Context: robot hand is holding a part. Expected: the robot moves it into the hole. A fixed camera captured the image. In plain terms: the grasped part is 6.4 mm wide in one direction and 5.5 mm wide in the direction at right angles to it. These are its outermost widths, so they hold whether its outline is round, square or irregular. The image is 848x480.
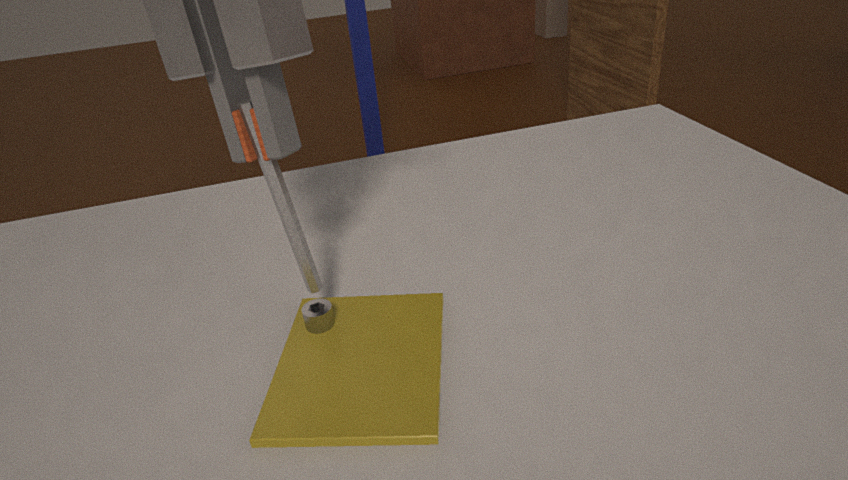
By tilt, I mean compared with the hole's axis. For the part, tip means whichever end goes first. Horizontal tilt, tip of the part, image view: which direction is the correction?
Left

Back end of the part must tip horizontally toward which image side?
Right

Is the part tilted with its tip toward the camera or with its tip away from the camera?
It's tilted 5° with its tip toward the camera.

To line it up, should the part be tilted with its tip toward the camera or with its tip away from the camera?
Tilt it 5° with its tip away from the camera.

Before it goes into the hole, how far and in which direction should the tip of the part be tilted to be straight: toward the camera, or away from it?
5° away from the camera

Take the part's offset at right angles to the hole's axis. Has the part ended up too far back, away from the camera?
Yes

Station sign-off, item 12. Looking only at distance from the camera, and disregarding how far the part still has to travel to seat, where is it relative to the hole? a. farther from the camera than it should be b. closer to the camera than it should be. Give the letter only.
a

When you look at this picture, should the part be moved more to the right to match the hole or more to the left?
left

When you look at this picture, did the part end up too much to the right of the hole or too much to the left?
right

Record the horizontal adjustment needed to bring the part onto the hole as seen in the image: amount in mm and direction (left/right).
1.3 mm left

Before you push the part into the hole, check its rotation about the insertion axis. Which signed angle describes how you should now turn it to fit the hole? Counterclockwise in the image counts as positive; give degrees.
+17°

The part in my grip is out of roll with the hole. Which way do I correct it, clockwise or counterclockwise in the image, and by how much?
Counterclockwise, by 17°.

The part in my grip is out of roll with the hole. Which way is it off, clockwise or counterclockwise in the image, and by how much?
Clockwise, by 17°.
